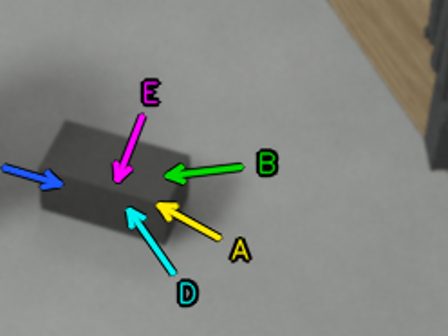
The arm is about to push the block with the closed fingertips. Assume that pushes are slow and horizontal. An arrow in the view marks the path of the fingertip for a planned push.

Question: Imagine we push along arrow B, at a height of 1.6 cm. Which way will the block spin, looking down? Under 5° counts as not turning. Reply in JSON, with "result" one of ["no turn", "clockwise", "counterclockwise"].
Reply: {"result": "no turn"}
